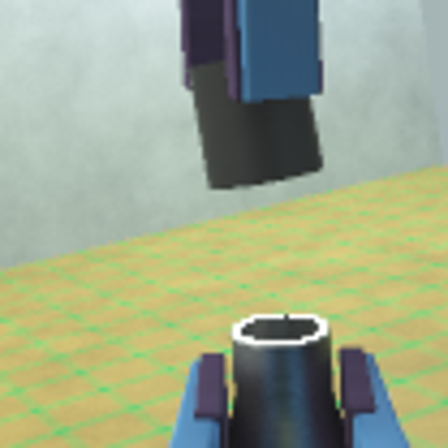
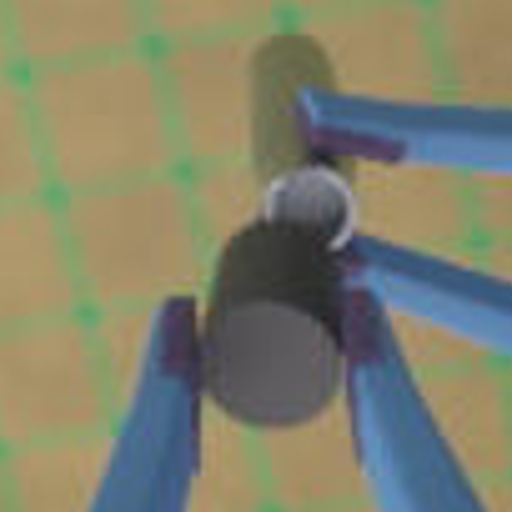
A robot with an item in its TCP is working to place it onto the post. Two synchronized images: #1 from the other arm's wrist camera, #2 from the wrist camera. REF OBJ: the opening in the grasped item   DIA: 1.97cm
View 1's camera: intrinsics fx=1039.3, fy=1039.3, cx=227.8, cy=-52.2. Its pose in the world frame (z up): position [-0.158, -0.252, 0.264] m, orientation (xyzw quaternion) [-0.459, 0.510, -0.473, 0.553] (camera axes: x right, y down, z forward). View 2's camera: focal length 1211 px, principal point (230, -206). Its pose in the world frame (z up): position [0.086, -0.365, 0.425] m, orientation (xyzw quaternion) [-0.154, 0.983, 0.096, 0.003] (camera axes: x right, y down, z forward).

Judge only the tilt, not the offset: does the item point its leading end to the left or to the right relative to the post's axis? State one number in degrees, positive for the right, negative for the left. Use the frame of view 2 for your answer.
8
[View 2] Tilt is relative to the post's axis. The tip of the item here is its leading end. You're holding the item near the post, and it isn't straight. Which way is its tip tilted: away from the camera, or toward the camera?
toward
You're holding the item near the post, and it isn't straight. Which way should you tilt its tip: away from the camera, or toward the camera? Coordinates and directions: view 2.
away
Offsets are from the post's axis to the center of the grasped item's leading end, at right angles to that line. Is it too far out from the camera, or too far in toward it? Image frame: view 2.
Too far in toward the camera, 2.0 mm.
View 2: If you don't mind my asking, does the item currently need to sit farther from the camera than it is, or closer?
farther
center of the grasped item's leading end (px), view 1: (266, 178)
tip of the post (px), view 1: (280, 328)
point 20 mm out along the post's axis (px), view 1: (274, 220)
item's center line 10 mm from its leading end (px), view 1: (257, 126)
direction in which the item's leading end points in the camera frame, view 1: [0.18, 0.98, -0.13]
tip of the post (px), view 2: (311, 212)
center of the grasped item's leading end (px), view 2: (280, 276)
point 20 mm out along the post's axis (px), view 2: (319, 263)
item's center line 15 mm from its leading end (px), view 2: (272, 331)
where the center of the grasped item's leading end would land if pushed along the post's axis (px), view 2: (274, 206)
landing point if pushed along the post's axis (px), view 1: (274, 316)
